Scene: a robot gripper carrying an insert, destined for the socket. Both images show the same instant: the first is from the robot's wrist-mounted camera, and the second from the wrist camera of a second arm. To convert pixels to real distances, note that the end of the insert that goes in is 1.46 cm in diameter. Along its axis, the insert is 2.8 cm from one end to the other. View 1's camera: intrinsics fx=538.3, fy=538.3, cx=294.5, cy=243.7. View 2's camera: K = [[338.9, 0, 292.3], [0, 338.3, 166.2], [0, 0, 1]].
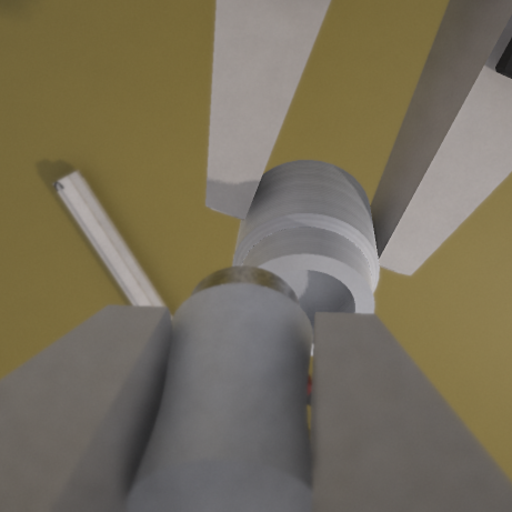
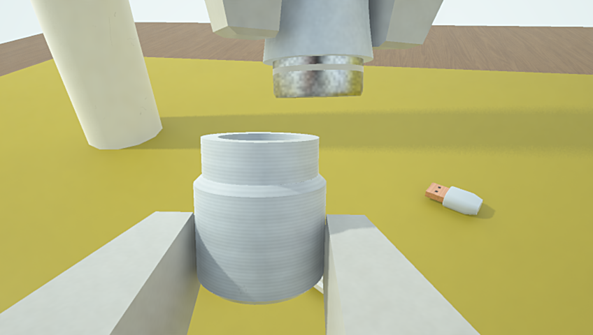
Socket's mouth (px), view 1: [304, 309]
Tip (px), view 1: [244, 306]
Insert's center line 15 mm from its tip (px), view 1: [235, 400]
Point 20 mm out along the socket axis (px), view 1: [302, 423]
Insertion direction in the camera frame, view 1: [0.03, -0.59, 0.80]
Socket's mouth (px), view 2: [260, 136]
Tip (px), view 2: [317, 96]
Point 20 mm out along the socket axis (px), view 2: [260, 18]
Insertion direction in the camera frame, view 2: [-0.01, 0.98, 0.17]
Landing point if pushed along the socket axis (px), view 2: [316, 138]
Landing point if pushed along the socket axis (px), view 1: [250, 273]
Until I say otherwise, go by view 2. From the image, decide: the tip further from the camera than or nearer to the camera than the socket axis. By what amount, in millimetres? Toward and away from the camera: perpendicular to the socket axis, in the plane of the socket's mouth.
Nearer, 4 mm
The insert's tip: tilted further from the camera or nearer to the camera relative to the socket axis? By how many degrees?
Further, 1°
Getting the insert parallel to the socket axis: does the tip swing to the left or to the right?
Left
